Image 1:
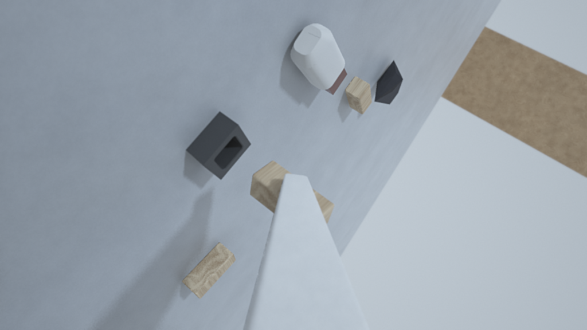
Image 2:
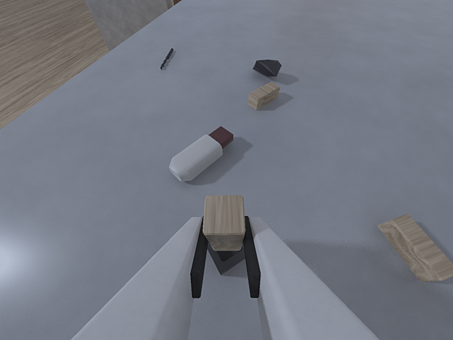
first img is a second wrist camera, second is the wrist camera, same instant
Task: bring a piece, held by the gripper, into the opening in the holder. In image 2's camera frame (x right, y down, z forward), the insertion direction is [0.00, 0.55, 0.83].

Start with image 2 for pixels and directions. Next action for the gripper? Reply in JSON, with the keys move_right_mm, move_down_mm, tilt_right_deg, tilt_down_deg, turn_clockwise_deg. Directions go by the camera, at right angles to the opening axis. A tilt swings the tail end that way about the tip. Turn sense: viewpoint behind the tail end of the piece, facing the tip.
{"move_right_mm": 0.1, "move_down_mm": 0.1, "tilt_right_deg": 2, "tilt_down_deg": -1, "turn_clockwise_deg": -31}
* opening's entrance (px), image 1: [229, 153]
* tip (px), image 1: [261, 177]
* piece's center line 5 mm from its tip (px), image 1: [270, 184]
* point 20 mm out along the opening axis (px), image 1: [264, 180]
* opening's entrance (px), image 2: [227, 243]
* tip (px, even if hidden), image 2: [226, 235]
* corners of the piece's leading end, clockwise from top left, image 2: [214, 222], [239, 222], [240, 249], [213, 249]
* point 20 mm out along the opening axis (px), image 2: [227, 234]
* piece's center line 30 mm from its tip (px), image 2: [224, 214]
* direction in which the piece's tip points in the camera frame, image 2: [0.03, 0.53, 0.84]
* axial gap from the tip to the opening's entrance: 0.018 m
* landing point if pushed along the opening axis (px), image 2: [226, 243]
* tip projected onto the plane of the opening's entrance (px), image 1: [229, 153]
